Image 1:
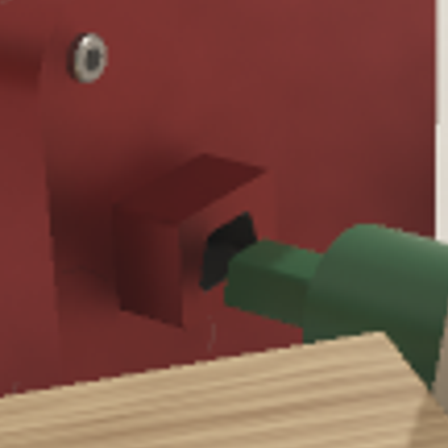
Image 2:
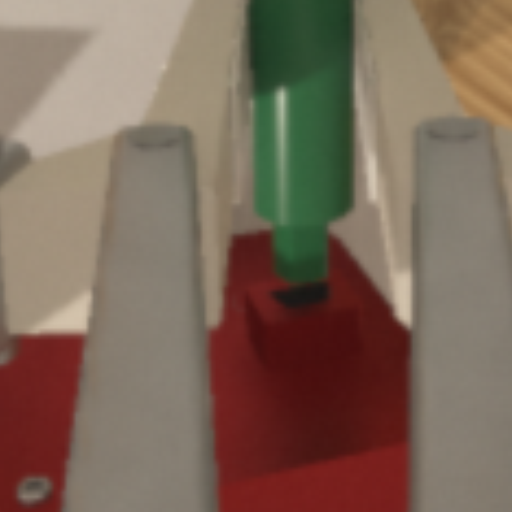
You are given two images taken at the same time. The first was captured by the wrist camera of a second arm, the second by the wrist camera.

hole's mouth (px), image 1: x=229, y=249
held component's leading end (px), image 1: x=247, y=268
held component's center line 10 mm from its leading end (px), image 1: x=343, y=296
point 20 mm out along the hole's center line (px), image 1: x=426, y=303
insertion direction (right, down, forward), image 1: [-0.76, -0.30, 0.57]
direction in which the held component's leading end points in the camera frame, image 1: [-0.76, -0.31, 0.57]
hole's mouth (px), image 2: x=303, y=295
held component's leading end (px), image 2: x=304, y=275
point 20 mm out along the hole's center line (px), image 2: x=301, y=158
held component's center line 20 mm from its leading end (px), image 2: x=303, y=138
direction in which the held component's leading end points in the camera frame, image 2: [0.01, 0.96, 0.28]
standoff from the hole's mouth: 2.3 mm
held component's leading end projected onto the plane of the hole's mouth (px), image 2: x=305, y=290
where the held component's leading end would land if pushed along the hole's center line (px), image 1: x=225, y=262
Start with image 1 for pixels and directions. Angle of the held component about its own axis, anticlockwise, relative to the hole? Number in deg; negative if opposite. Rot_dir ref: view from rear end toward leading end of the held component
0.0
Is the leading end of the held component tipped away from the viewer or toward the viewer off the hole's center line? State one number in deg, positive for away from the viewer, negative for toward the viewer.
0.1
